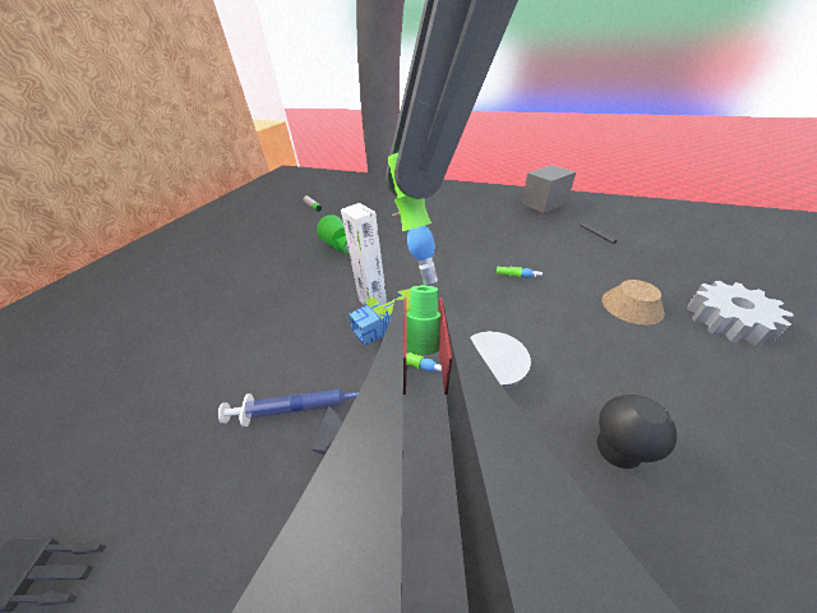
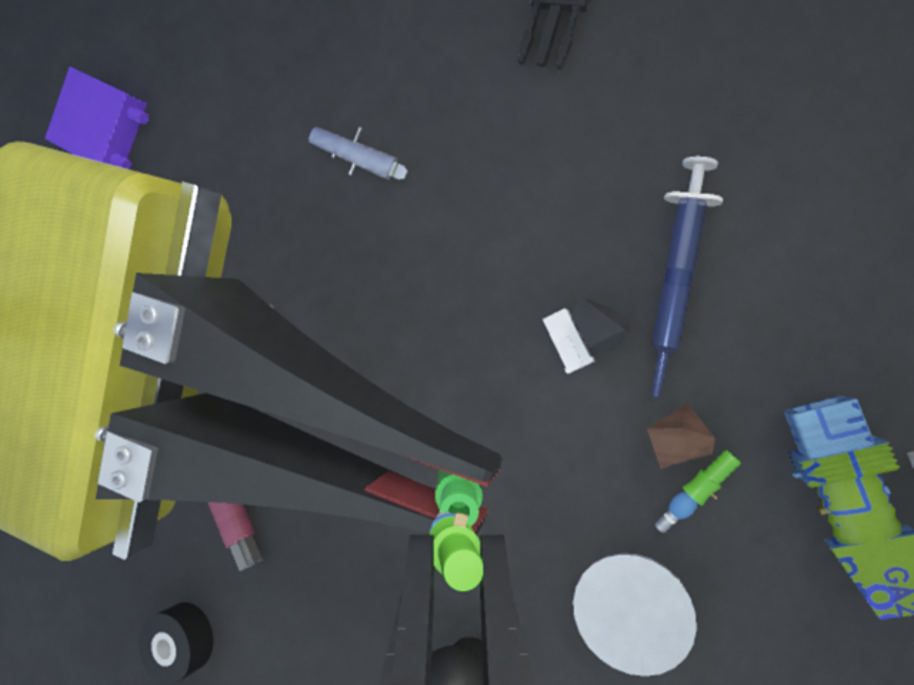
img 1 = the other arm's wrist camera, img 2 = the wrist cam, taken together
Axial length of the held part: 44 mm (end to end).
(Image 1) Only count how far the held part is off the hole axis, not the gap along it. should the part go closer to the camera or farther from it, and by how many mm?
farther from the camera, 3 mm

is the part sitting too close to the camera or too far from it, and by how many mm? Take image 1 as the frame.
too close to the camera, 3 mm

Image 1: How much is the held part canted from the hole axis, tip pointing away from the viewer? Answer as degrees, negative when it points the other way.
-0.8

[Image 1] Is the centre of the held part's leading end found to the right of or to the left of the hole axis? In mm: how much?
2 mm right

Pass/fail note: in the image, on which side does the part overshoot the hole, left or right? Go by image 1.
Right

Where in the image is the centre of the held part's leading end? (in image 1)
(430, 282)

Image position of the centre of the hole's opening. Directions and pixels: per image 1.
(424, 288)

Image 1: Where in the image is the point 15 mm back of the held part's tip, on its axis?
(420, 241)

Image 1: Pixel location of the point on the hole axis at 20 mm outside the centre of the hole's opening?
(425, 234)

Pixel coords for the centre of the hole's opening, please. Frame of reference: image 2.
(459, 511)

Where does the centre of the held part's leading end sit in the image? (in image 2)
(444, 521)

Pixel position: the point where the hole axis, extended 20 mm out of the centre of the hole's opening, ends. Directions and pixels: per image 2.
(459, 550)

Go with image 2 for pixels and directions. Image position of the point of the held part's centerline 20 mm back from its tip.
(451, 540)

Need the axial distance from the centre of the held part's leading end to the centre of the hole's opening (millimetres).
3

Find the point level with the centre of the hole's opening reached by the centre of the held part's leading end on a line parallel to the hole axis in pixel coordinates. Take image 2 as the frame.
(444, 516)

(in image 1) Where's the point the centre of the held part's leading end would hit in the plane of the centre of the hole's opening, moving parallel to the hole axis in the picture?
(430, 291)

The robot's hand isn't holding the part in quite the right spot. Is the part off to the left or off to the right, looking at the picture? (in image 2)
It's off to the left.

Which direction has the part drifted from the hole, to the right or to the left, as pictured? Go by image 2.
It has drifted to the left.
